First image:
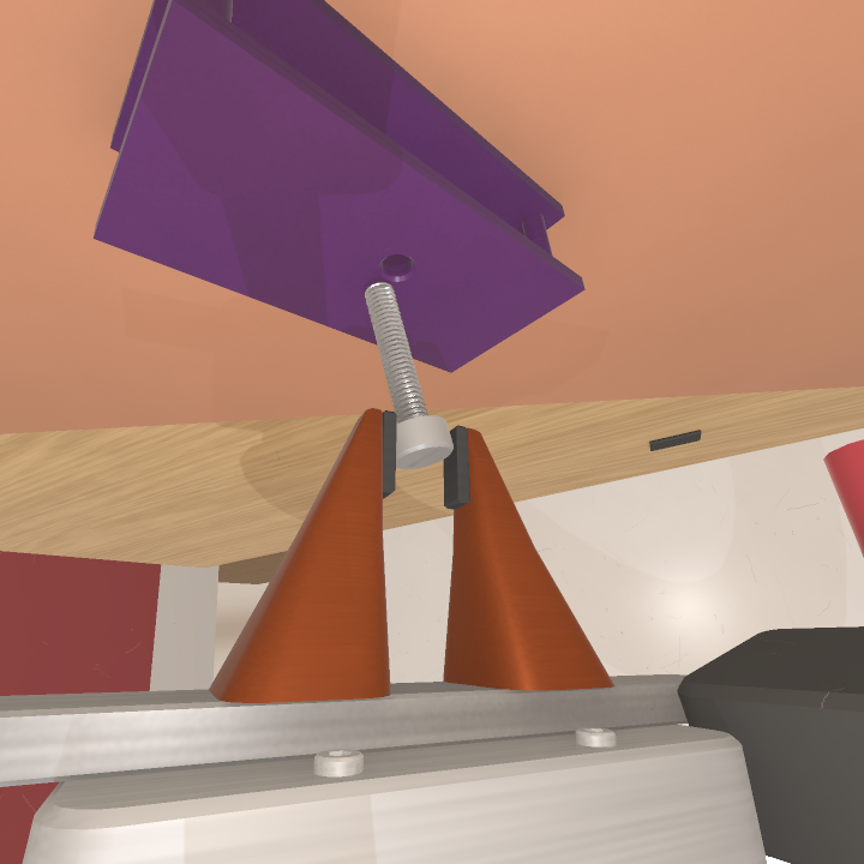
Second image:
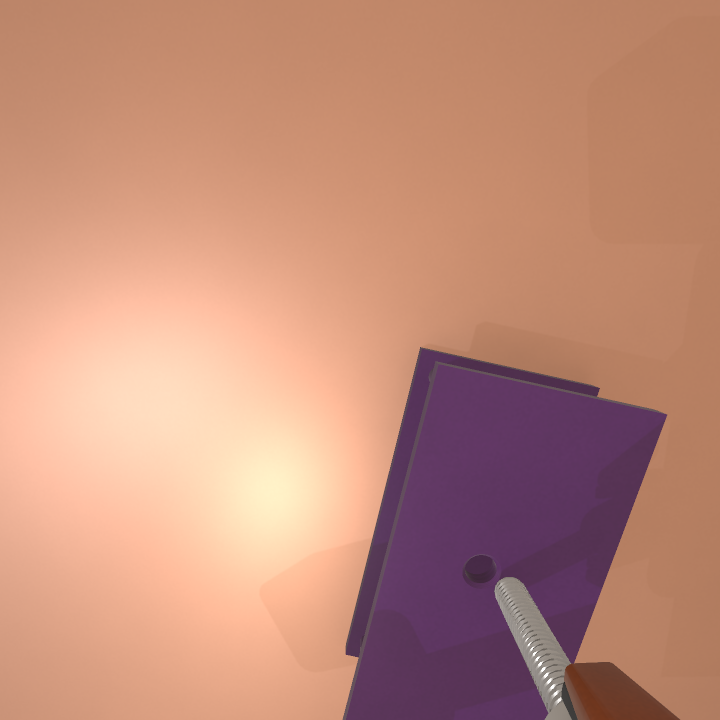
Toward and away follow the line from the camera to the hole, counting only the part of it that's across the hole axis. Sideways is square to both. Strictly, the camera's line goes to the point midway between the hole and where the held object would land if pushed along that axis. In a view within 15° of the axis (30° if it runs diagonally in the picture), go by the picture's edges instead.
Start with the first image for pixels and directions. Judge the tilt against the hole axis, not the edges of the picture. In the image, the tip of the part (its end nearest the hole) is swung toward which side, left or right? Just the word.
left
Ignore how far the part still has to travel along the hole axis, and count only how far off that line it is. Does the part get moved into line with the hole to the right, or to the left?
right
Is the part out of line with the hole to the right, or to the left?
left
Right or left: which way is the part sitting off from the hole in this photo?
left
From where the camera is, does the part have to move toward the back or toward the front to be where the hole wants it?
front
